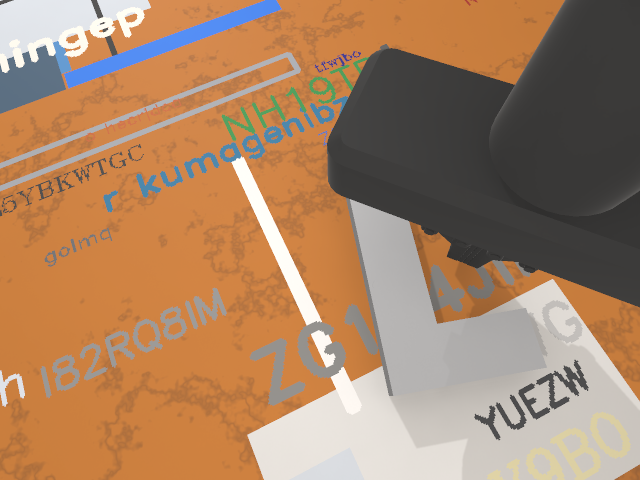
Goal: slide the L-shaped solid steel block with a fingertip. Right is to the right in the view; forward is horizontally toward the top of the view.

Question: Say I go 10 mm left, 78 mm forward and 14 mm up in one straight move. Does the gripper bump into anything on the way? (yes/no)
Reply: no
